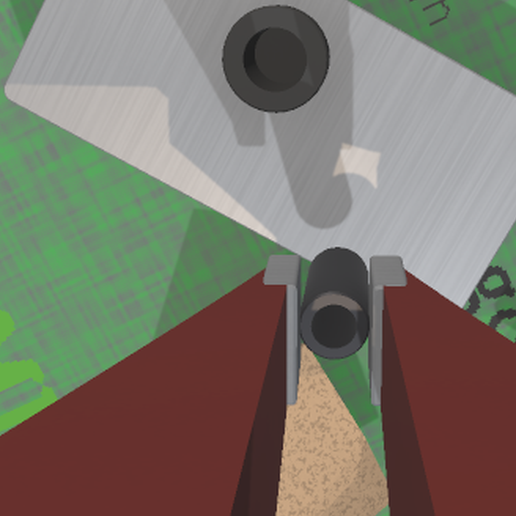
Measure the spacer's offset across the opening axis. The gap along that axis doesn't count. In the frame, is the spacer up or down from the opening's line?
It's down from the line in the frame.

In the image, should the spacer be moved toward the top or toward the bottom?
Top

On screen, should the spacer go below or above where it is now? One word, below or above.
above

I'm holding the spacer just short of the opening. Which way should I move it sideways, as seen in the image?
Left.

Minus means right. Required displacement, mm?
12.2 mm
